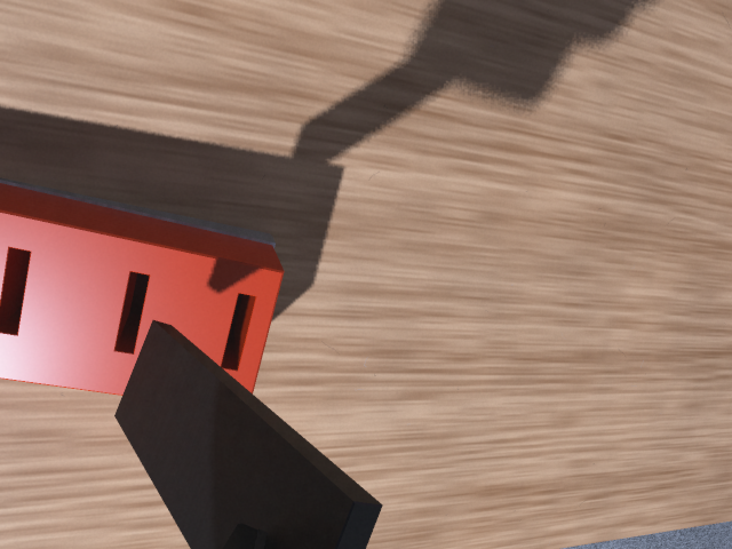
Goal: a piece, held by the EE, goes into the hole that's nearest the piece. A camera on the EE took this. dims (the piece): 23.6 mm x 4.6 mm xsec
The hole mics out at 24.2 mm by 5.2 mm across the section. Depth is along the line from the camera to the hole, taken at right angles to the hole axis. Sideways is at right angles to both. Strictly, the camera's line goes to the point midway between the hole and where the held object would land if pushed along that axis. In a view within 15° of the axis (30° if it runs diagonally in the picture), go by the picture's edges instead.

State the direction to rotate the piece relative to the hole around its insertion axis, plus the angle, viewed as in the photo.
counterclockwise, 11°
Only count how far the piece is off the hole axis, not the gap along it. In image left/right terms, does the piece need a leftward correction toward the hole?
Yes
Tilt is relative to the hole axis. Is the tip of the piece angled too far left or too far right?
Too far left
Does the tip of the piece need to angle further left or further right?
Further right
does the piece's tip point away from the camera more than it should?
yes
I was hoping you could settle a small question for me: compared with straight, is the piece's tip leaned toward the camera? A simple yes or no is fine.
No
